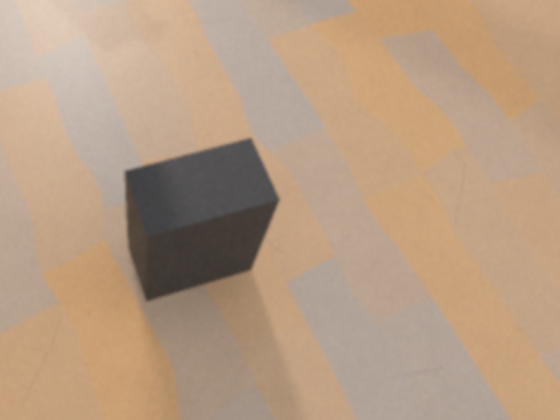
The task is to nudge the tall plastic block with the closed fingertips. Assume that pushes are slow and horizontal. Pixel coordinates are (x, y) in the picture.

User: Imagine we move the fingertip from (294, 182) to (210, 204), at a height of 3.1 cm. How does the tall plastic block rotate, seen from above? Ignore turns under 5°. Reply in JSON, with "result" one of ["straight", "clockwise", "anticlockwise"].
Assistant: {"result": "anticlockwise"}
